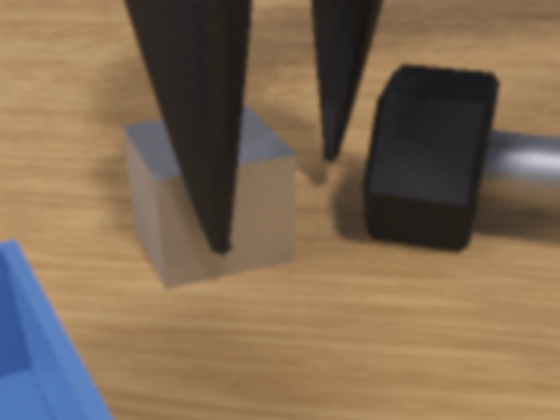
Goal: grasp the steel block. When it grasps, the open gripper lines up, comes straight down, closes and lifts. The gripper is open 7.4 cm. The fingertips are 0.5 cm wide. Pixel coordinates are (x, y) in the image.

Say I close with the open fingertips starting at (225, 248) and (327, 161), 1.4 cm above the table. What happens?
It slips out as the fingers close.
